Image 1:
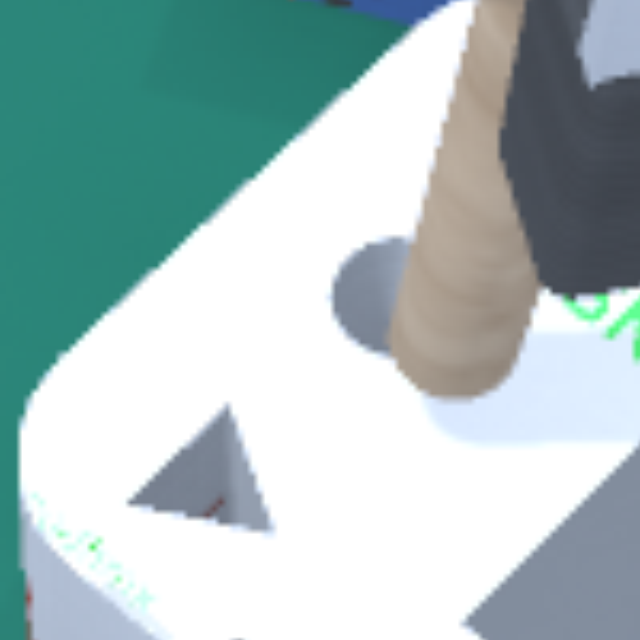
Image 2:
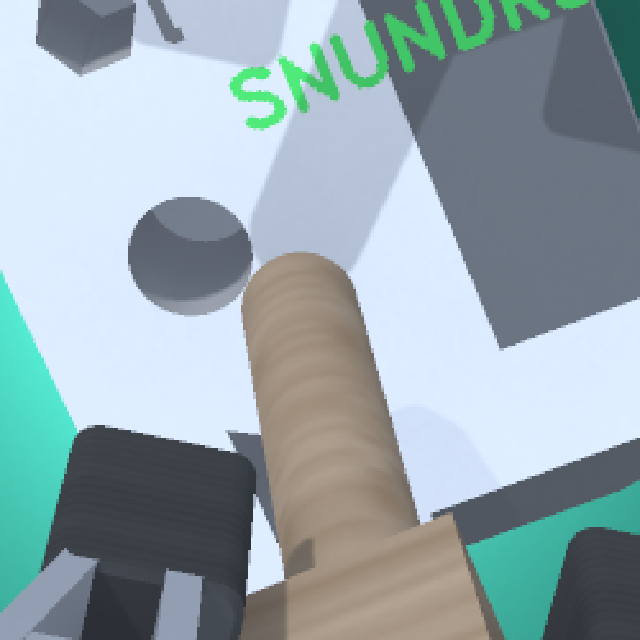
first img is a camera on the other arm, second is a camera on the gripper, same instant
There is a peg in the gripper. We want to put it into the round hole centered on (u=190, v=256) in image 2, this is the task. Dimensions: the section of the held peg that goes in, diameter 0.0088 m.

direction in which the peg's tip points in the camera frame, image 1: [0.00, 0.29, 0.96]
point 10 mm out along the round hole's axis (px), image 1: (412, 221)
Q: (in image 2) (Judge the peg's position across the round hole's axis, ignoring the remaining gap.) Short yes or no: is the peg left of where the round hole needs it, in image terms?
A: No
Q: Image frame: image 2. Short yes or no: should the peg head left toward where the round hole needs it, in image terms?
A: Yes
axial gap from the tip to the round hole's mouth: 7.5 mm
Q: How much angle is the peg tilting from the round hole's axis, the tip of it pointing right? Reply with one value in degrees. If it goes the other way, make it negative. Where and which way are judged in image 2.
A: -6
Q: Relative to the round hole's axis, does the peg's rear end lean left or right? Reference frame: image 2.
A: right
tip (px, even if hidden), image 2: (298, 302)
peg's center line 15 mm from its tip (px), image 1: (482, 248)
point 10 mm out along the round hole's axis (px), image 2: (182, 299)
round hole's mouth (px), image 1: (400, 297)
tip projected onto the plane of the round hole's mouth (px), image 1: (441, 400)
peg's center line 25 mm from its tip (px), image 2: (326, 430)
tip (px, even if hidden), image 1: (451, 346)
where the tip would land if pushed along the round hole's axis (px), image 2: (300, 270)
